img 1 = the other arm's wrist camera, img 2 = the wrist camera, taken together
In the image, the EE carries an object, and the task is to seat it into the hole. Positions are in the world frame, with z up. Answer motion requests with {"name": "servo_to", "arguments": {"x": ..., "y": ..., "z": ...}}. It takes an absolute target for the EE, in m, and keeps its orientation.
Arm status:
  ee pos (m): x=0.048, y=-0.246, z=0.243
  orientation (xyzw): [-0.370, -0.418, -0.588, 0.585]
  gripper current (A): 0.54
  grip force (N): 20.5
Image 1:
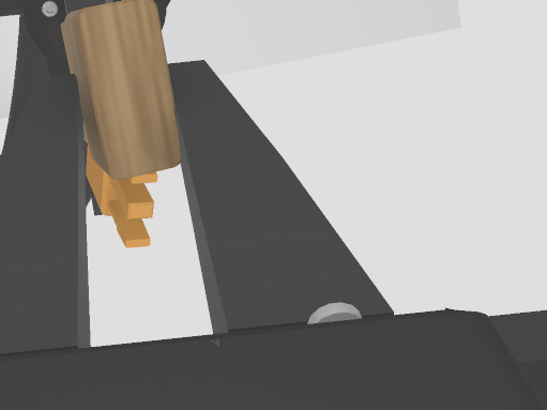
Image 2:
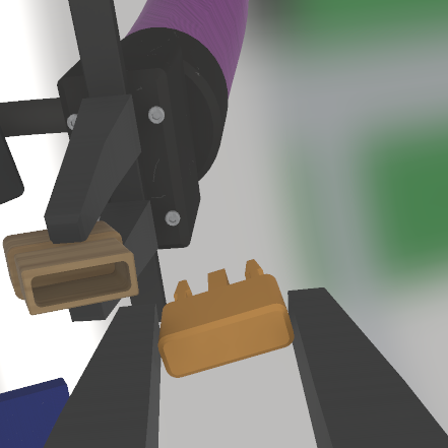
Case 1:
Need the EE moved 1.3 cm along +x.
{"name": "servo_to", "arguments": {"x": 0.061, "y": -0.246, "z": 0.243}}
